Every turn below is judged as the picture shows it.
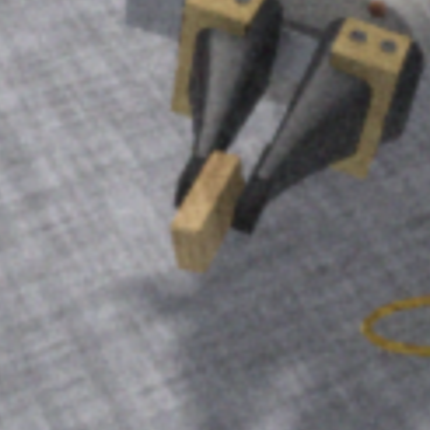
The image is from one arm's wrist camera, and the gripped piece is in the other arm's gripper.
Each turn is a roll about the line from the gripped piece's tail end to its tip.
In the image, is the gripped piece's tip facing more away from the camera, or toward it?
Toward
